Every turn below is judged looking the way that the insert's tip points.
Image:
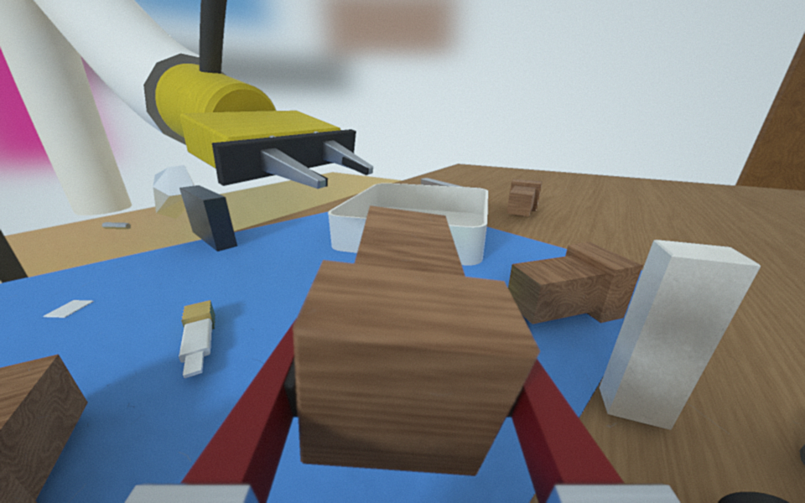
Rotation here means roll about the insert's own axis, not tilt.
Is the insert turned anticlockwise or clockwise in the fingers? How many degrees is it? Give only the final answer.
8° clockwise
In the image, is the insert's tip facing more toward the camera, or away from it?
away
